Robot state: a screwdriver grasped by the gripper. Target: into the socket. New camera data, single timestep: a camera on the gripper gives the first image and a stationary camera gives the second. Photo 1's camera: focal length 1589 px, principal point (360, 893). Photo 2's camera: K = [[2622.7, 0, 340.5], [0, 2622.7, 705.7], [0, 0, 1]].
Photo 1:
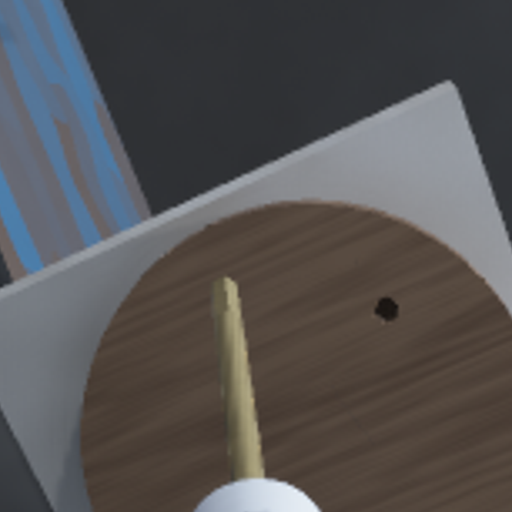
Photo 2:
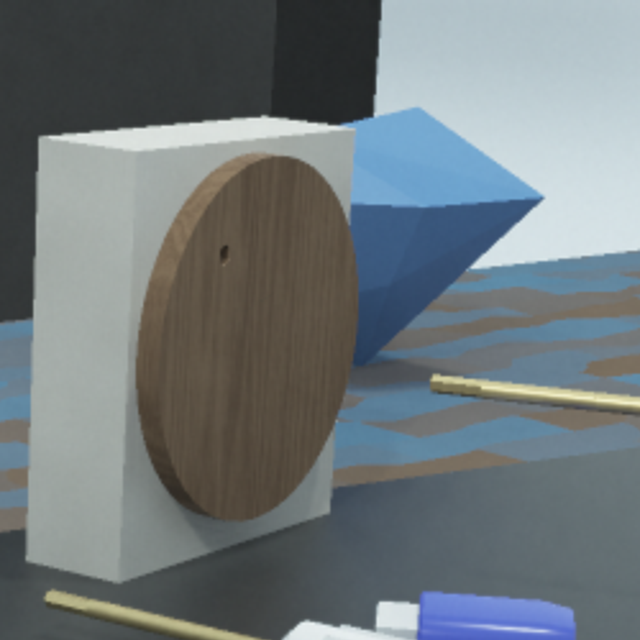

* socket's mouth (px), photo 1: (386, 310)
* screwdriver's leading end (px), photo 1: (223, 289)
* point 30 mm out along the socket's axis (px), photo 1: (389, 346)
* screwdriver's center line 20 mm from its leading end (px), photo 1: (233, 364)
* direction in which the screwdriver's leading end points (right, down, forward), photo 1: [-0.12, -0.70, 0.70]
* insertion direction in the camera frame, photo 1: [0.00, -0.49, 0.87]
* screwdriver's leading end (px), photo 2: (431, 383)
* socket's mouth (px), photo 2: (225, 255)
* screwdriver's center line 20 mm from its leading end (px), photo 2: (533, 395)
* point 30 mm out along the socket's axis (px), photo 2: (347, 274)
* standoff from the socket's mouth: 62.2 mm
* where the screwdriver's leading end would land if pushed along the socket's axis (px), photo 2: (166, 335)
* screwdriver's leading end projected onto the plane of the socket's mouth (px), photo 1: (252, 224)
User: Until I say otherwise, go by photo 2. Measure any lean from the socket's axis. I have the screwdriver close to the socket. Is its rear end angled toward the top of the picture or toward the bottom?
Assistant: Top
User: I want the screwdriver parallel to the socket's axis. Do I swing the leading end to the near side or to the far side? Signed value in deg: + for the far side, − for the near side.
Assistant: 17
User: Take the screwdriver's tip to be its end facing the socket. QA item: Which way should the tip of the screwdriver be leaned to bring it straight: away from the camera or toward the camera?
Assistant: The tip should be leaned 17° away from the camera.
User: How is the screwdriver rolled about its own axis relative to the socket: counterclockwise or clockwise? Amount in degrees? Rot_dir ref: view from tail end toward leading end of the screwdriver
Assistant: Hard to tell from this view: somewhere between 18° clockwise and 17° counterclockwise. A closer look or another angle would help.
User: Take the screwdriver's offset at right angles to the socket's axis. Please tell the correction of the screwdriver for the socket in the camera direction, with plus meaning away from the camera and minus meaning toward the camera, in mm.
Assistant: +16.8 mm
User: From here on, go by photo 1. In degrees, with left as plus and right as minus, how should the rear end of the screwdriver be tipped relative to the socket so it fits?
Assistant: +7°
